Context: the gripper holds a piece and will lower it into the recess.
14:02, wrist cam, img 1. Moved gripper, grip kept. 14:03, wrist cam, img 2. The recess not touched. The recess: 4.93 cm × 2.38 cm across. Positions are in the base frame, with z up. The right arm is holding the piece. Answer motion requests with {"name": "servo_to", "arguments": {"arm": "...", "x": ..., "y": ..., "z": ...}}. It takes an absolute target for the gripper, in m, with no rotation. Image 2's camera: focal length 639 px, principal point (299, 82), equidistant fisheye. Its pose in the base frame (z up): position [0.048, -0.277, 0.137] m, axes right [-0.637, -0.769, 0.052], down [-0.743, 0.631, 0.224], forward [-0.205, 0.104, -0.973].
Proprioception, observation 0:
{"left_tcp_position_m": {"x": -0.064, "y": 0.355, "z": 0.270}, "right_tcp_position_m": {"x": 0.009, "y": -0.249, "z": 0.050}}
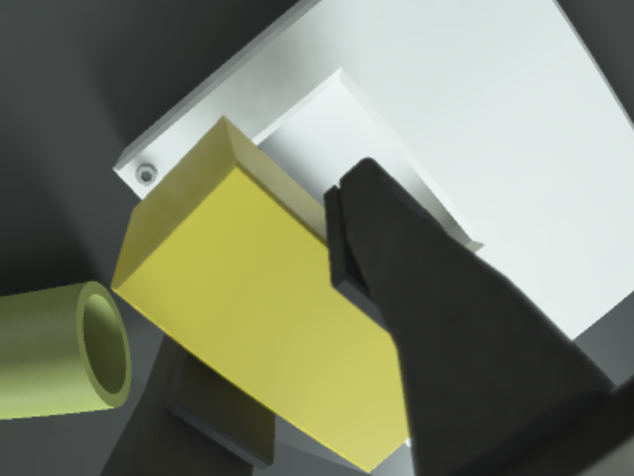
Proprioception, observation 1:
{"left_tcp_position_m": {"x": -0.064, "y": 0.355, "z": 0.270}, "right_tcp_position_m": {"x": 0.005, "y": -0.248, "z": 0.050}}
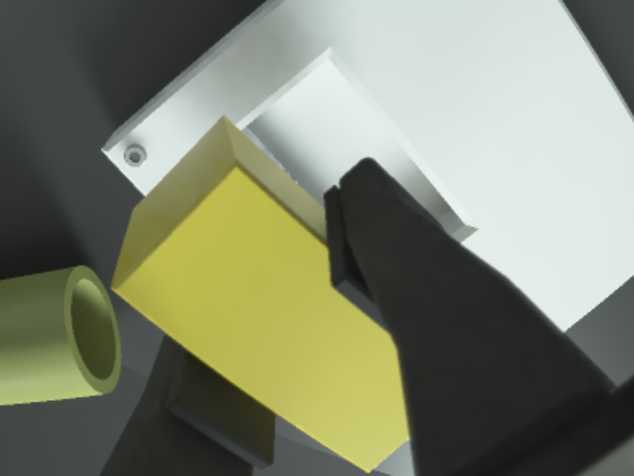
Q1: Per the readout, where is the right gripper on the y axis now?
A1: -0.248 m
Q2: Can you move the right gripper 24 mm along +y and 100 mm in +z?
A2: {"name": "servo_to", "arguments": {"arm": "right", "x": 0.005, "y": -0.224, "z": 0.150}}
